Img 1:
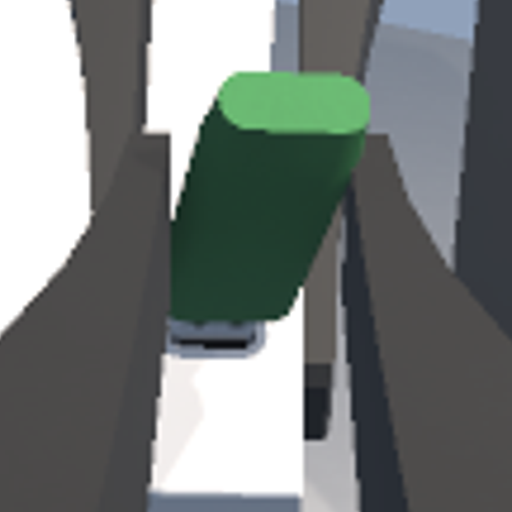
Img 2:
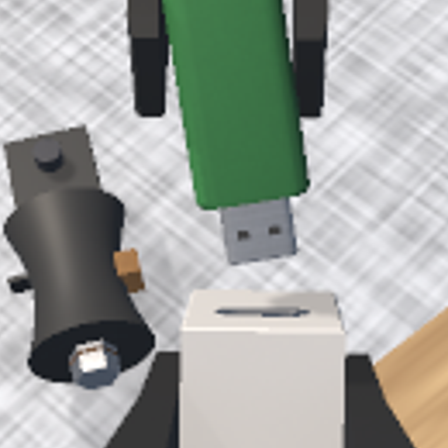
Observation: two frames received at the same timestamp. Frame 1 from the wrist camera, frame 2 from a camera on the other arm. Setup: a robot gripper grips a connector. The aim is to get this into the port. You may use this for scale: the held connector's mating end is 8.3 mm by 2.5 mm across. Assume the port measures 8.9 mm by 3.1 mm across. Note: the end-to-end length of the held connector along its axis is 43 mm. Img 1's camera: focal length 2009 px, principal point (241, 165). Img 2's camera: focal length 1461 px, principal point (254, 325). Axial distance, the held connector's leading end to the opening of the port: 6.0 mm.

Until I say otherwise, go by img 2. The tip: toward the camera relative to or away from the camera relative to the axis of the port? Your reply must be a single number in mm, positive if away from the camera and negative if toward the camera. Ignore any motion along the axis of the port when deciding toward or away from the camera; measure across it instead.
1.7
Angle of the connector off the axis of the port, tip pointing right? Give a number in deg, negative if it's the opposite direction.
10
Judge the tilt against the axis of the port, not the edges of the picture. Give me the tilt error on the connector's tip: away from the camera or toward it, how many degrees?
Away from the camera, 3°
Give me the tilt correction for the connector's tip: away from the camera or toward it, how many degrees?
Toward the camera, 3°
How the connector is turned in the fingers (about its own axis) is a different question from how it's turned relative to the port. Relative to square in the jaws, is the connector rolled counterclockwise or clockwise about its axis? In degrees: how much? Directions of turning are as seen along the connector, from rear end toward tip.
Counterclockwise, 4°
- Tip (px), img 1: (211, 326)
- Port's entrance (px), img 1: (212, 333)
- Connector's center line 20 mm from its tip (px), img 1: (246, 233)
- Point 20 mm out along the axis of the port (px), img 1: (208, 251)
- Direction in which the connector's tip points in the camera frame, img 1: [-0.17, 0.48, 0.86]
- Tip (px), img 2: (262, 259)
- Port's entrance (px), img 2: (262, 312)
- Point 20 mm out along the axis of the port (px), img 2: (265, 139)
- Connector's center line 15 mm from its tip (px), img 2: (243, 131)
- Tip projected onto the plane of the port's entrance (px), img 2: (262, 309)
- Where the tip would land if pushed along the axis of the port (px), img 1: (212, 349)
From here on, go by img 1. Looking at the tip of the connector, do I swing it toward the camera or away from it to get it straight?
Away
